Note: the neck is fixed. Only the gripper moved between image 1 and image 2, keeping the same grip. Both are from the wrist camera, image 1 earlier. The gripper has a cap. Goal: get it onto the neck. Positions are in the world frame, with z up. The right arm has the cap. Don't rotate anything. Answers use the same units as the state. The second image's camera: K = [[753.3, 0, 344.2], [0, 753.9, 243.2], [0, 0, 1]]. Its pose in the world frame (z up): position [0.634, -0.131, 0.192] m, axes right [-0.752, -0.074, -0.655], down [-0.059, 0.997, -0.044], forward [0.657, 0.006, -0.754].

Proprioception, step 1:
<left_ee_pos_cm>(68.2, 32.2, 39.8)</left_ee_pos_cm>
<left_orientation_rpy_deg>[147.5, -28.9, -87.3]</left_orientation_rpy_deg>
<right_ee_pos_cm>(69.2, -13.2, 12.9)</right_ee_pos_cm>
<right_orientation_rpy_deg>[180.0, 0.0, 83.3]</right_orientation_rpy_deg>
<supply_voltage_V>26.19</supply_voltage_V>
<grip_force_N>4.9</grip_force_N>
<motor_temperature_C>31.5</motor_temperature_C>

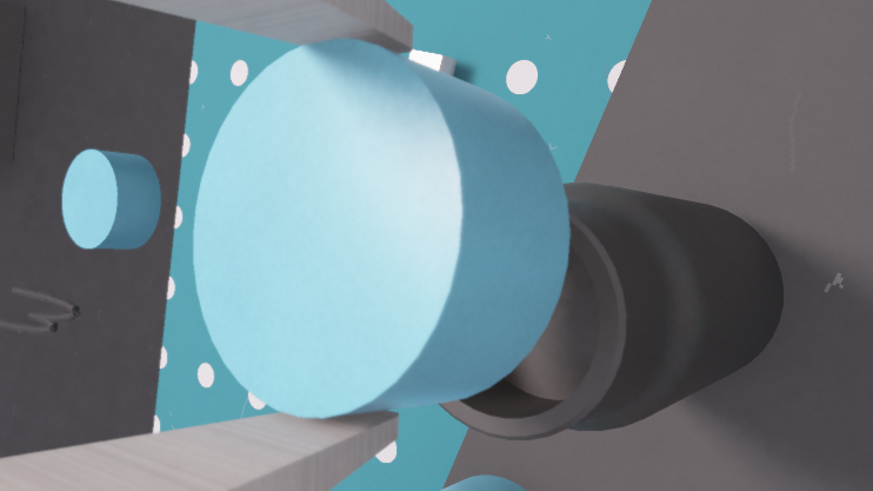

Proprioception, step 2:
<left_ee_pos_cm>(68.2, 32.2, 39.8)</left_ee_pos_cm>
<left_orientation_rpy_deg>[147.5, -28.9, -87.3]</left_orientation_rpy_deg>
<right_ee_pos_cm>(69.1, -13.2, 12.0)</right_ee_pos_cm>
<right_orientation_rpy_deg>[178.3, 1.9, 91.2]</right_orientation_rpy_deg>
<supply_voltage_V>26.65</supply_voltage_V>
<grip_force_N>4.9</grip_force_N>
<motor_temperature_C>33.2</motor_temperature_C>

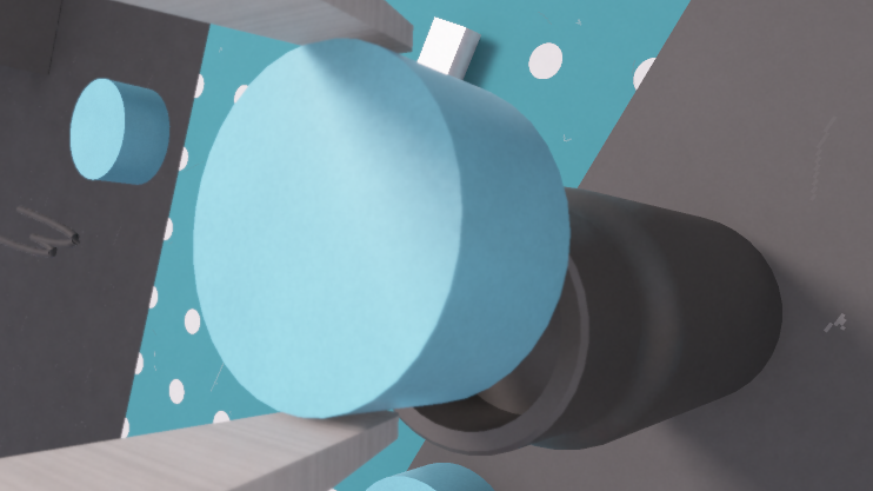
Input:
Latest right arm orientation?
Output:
[178.3, 1.9, 91.2]

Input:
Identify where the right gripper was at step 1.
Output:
(69.2, -13.2, 12.9)

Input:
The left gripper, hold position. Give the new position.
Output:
(68.2, 32.2, 39.8)
